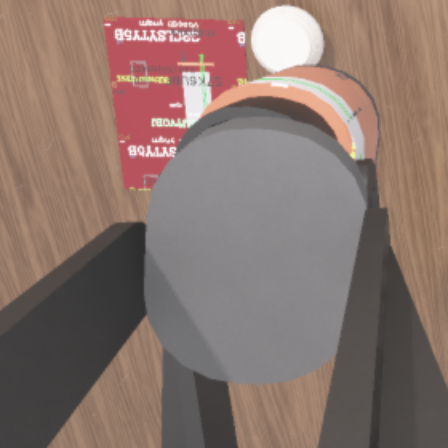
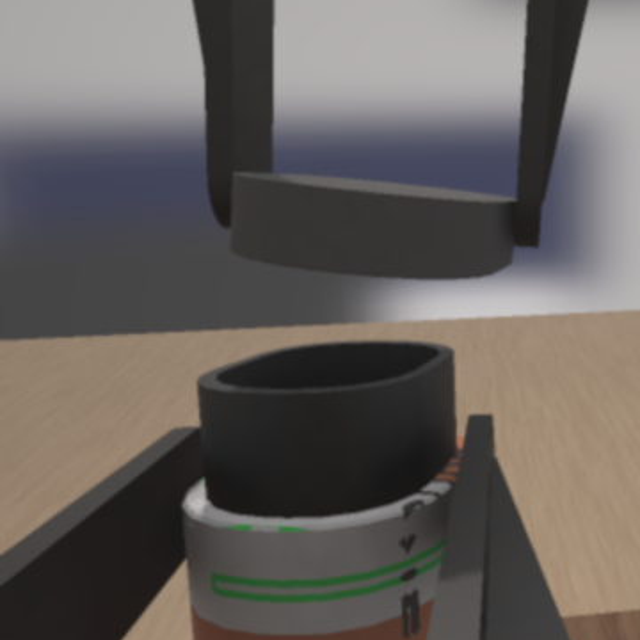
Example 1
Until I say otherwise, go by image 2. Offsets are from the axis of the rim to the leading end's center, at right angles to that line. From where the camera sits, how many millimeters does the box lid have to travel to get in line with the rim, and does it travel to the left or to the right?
9.3 mm, to the left

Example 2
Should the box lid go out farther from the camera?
Yes

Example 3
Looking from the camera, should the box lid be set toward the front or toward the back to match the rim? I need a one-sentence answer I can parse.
It should be set toward the back.

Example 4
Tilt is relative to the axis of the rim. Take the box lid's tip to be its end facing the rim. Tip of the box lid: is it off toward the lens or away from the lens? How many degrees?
Away from the lens, 4°

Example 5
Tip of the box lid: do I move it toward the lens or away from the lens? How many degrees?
Toward the lens, 4°

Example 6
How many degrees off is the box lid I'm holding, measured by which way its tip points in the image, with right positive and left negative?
-6°

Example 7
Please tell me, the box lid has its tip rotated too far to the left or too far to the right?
Too far to the left.

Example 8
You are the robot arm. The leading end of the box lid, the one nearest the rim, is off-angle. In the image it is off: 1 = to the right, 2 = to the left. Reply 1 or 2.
2
